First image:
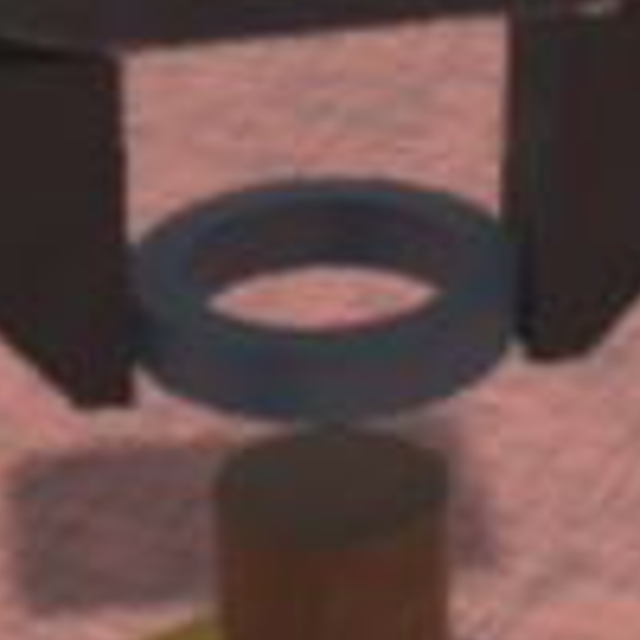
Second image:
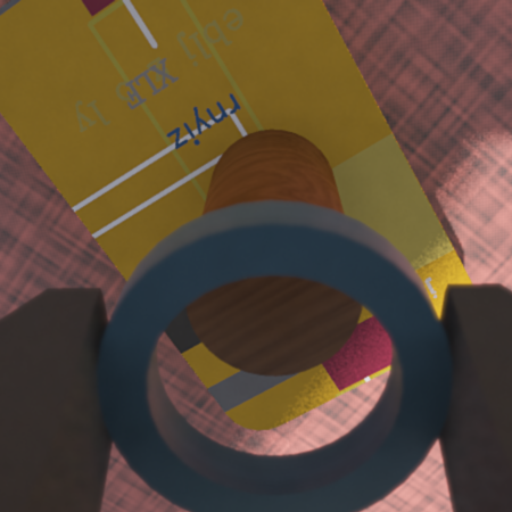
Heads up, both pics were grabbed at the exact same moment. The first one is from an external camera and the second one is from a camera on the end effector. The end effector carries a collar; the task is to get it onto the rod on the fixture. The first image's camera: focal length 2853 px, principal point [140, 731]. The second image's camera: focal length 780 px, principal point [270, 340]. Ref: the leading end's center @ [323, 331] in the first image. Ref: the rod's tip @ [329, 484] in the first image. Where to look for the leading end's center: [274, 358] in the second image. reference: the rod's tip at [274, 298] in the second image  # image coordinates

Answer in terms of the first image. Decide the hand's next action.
It's lined up and straight, so slide it straight on.
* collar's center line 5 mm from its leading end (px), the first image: [321, 281]
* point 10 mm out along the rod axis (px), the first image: [326, 390]
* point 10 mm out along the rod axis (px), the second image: [274, 334]
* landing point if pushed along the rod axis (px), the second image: [273, 297]
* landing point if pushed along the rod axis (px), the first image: [329, 484]
